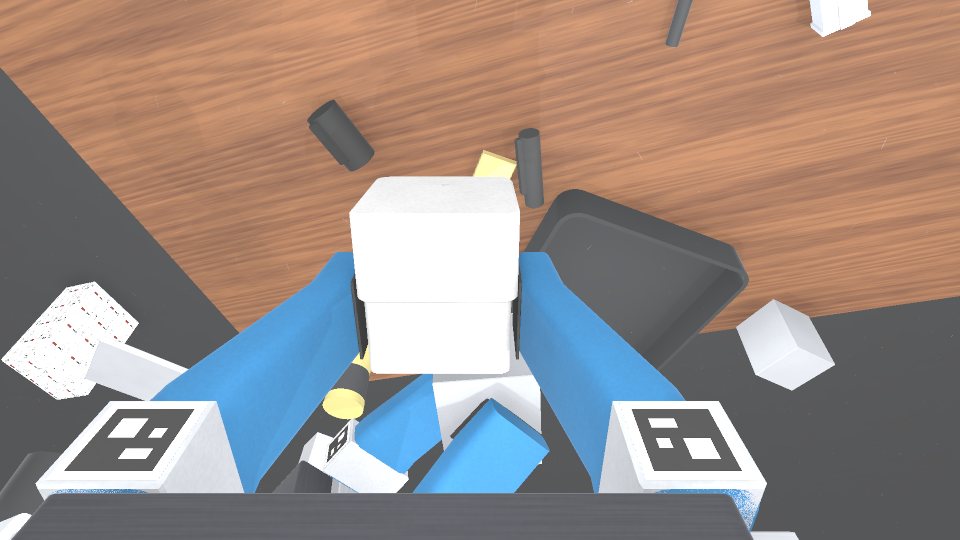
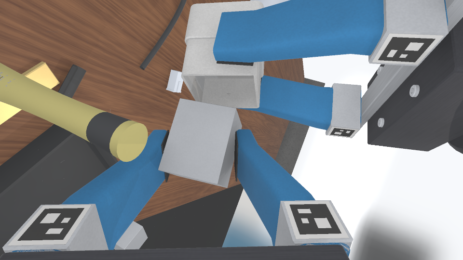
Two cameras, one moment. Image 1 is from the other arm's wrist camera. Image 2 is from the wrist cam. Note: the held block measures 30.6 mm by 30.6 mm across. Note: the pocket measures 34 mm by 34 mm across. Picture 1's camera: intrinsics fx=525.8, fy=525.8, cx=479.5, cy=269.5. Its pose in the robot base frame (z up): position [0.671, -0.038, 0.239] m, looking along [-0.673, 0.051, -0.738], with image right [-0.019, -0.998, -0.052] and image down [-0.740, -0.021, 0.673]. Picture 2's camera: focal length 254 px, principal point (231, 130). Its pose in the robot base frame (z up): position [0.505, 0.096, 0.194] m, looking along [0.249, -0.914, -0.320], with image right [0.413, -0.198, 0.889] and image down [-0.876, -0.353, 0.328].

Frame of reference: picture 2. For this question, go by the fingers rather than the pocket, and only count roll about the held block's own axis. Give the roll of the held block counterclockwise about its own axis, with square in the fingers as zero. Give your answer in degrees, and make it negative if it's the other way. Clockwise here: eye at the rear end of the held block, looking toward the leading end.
10
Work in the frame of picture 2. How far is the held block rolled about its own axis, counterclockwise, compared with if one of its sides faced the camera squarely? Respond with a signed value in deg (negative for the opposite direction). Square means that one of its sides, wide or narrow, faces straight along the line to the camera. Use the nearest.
17
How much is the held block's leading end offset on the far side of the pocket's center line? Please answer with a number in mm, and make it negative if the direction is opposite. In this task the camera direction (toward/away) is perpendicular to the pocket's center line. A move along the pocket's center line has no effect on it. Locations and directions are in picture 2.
13.2
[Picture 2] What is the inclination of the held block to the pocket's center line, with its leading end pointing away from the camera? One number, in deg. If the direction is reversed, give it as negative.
-7
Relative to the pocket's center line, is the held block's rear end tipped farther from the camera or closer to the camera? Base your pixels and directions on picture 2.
Farther
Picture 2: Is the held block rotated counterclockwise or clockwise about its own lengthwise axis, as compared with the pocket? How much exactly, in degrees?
Clockwise, 1°
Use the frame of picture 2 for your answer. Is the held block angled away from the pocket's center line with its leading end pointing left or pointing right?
Right
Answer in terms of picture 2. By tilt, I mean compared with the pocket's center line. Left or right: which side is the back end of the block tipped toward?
Left
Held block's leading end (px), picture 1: (484, 344)
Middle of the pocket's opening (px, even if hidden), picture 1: (443, 338)
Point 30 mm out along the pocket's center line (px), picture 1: (446, 422)
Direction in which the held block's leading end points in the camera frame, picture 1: [-0.08, -0.85, -0.52]
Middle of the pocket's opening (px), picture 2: (223, 93)
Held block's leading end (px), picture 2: (213, 112)
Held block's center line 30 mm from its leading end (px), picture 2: (199, 163)
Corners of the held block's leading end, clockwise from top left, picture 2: (180, 98), (236, 107), (242, 125), (195, 116)
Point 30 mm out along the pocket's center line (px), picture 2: (217, 146)
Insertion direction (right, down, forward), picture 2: [0.09, -0.94, 0.34]
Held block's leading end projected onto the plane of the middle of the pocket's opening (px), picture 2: (214, 102)
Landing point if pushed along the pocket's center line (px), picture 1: (484, 326)
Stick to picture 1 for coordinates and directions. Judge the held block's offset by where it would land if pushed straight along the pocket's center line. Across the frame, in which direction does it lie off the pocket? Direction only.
right
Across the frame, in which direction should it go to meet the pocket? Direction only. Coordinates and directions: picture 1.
left
